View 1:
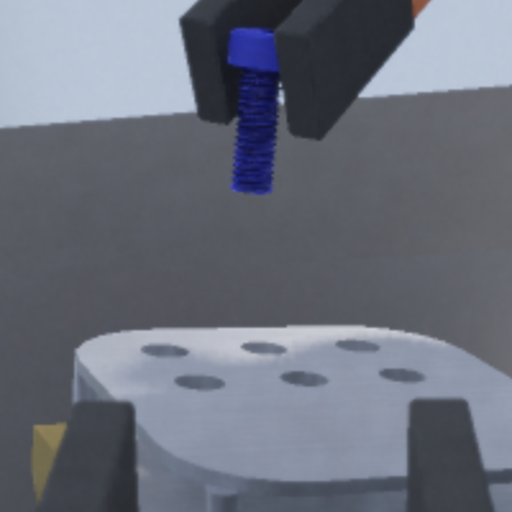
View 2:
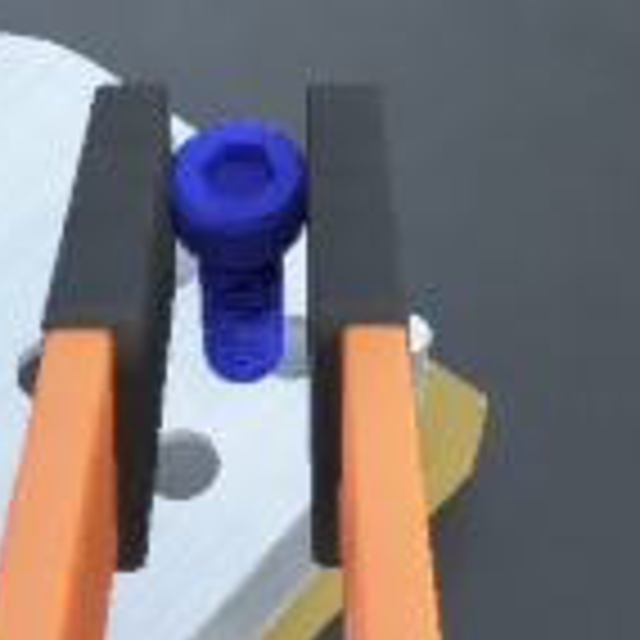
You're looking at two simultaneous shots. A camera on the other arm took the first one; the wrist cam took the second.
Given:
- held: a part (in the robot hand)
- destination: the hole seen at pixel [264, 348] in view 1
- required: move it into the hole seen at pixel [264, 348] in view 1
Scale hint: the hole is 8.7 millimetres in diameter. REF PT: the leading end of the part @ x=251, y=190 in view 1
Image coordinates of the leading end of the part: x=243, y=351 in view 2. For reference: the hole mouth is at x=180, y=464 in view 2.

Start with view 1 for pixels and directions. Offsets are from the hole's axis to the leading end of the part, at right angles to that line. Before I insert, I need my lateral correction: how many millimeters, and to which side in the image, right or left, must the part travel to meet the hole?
5 mm, right
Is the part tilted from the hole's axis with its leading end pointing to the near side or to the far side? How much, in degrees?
0 deg
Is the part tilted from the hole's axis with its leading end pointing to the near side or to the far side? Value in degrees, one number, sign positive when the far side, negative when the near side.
0
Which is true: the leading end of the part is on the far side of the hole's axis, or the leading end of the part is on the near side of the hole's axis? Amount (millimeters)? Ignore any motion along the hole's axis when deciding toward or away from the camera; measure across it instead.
far side, 7 mm
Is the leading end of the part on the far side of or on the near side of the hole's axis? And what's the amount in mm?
far side, 7 mm
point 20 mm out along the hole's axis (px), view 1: x=273, y=242
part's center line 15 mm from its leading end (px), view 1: x=258, y=109
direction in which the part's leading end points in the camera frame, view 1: [-0.11, 0.97, 0.21]
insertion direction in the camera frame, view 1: [-0.11, 0.97, 0.21]
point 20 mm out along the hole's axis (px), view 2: x=172, y=364
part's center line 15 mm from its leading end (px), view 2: x=240, y=263
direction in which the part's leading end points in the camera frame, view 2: [-0.04, 0.70, 0.71]
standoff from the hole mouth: 28 mm
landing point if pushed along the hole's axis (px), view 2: x=247, y=492
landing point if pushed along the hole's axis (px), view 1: x=238, y=336
